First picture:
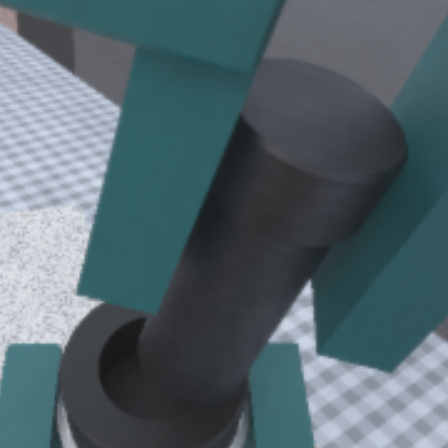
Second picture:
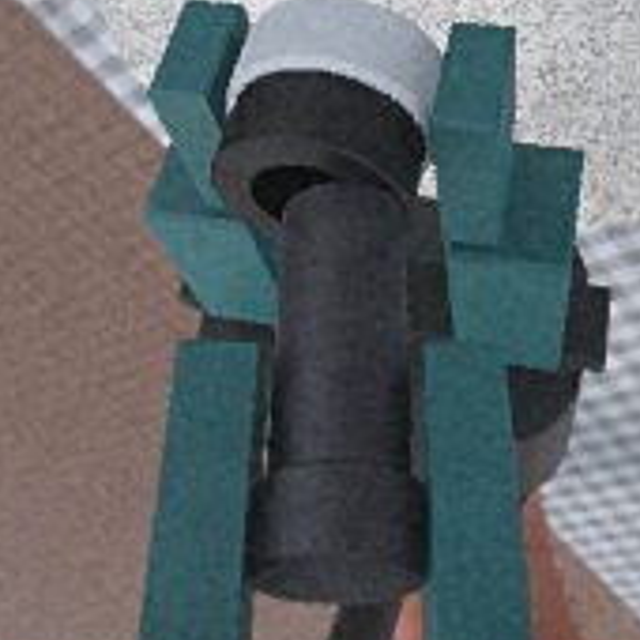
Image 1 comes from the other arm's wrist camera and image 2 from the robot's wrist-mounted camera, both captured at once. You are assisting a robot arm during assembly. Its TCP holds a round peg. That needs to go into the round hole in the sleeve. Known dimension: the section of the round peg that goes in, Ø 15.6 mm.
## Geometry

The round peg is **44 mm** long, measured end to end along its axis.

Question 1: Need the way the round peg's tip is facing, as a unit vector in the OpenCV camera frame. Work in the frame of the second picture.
[-0.01, -0.78, 0.62]
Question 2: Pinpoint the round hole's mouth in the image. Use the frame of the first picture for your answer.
(155, 365)
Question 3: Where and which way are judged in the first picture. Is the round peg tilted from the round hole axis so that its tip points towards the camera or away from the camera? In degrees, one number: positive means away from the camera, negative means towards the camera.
-3
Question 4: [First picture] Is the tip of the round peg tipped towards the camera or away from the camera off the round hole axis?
towards
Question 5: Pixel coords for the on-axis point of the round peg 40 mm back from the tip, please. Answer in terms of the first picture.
(304, 139)
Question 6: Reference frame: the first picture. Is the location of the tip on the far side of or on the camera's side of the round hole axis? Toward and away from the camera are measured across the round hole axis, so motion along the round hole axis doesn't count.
far side
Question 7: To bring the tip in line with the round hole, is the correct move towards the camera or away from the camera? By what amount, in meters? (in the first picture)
towards, 0.001 m
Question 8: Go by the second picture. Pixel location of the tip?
(343, 218)
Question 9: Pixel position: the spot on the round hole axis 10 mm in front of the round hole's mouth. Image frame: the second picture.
(290, 268)
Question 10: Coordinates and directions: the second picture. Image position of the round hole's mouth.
(309, 201)
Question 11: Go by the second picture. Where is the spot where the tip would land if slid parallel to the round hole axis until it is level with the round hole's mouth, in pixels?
(347, 204)
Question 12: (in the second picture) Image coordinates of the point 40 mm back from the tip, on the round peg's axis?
(338, 546)
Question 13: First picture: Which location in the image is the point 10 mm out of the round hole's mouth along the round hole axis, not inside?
(156, 327)
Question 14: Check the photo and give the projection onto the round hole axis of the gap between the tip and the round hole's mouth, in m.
0.002 m
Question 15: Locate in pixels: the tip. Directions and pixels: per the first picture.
(191, 354)
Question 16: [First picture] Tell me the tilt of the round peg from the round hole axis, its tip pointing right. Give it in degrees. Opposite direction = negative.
-12
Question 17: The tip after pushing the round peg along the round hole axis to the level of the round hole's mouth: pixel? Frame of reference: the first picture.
(190, 361)
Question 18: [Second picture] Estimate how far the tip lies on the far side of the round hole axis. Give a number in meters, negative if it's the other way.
-0.002
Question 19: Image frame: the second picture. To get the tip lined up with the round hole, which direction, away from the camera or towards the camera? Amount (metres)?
away, 0.002 m
